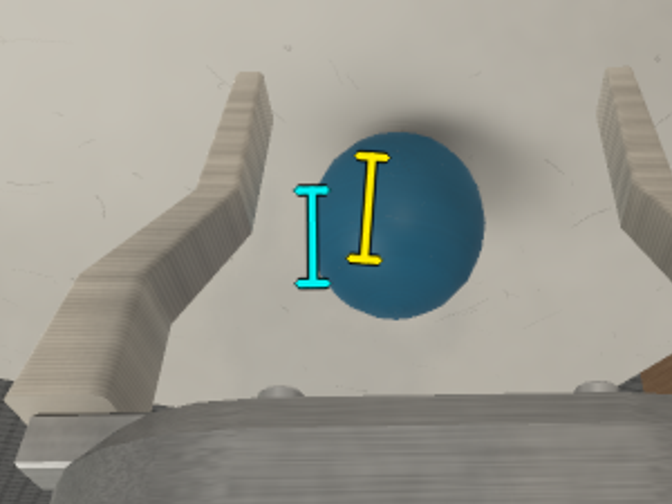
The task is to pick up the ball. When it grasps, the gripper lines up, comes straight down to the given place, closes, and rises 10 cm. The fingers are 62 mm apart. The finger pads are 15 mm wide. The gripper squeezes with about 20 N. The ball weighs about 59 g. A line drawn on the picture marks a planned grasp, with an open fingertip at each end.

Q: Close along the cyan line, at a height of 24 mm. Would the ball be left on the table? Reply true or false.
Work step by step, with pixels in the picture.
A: Open fingertips: (313, 283) and (312, 190)
Way in: a finger hits the ball at (327, 251).
Answer: true
